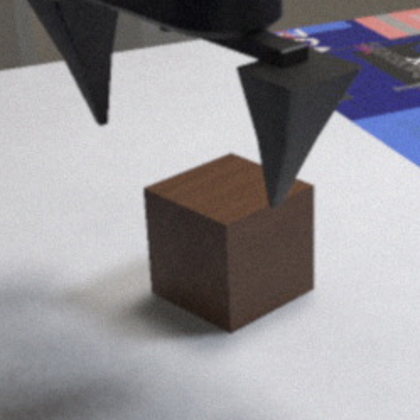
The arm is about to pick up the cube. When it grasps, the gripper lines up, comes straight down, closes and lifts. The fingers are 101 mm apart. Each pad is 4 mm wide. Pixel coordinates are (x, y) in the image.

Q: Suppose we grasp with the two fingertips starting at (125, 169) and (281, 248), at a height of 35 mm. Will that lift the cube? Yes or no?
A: Yes
